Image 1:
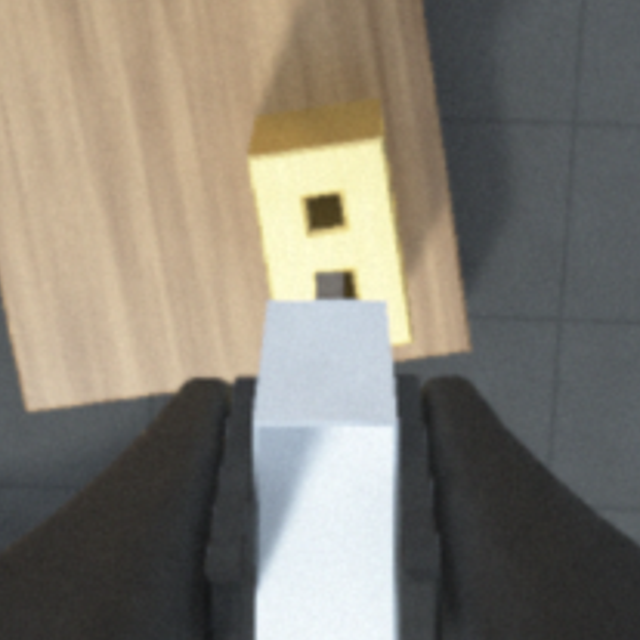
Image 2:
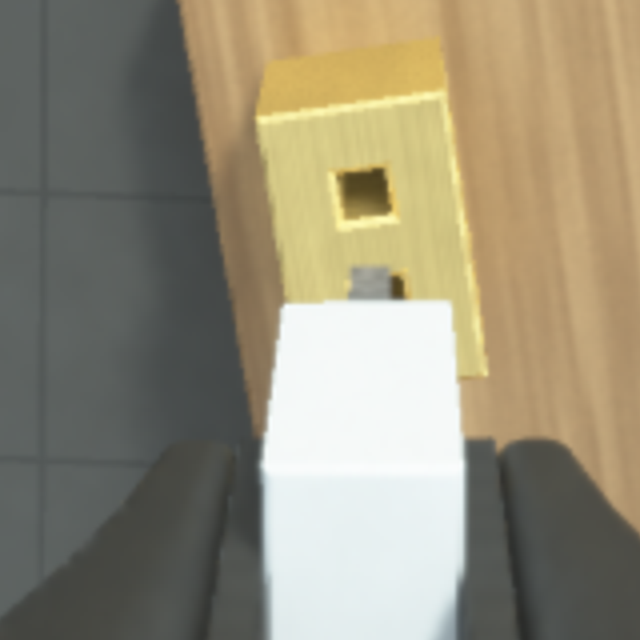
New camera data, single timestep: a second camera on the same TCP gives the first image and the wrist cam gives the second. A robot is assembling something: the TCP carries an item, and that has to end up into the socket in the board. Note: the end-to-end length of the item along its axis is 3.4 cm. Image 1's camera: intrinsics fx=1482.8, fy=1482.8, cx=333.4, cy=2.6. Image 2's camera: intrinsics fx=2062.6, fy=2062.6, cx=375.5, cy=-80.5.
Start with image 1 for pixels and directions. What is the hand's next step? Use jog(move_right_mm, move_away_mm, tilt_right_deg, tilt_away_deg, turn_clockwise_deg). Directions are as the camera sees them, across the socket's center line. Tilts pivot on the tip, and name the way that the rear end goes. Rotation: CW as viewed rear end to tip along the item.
jog(0.0, -0.3, 0, 0, -8)
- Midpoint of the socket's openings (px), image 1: (331, 252)
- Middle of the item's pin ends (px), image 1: (330, 327)
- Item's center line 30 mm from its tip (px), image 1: (326, 514)
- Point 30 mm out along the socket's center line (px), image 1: (328, 392)
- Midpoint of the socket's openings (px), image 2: (372, 250)
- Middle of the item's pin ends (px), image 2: (370, 345)
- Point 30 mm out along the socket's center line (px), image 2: (368, 442)
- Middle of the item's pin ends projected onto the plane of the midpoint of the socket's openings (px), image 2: (372, 247)
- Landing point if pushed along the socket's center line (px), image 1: (331, 255)
